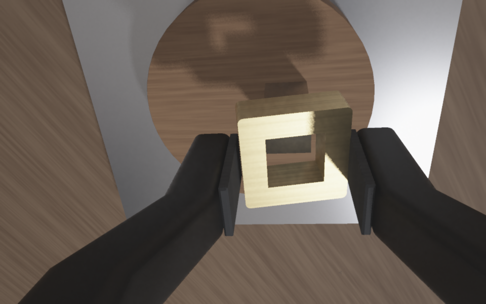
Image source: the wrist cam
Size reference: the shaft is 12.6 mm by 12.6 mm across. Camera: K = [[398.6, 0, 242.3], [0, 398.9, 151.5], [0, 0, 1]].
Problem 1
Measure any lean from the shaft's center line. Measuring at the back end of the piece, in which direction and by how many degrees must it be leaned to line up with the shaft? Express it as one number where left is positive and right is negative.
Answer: +9°
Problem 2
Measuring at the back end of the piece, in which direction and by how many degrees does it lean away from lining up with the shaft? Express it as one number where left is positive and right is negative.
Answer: -9°
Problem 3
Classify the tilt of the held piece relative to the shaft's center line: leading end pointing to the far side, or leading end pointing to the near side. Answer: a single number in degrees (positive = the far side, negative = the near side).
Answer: -2
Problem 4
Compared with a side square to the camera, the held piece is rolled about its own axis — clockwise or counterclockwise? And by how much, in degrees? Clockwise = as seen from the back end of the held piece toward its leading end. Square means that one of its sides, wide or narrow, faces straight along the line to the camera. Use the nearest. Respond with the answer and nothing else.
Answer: 15 degrees clockwise
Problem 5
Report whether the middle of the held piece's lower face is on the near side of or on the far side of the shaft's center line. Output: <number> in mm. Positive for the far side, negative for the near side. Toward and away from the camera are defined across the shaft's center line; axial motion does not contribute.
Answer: 0.0
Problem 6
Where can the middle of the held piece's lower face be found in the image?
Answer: [288, 140]
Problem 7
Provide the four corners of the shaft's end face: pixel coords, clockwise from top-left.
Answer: [262, 112], [311, 110], [311, 152], [265, 153]
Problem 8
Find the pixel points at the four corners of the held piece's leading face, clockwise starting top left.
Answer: [234, 101], [340, 89], [336, 175], [243, 186]
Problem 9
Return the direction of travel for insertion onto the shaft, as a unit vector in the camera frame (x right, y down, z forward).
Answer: [0.08, -0.52, 0.85]
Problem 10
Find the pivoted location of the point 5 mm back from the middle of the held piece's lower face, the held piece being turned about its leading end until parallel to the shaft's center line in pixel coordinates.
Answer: [289, 150]
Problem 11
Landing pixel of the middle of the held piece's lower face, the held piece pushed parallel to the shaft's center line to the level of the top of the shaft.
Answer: [288, 133]
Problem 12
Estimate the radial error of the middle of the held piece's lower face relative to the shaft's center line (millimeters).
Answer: 0.3
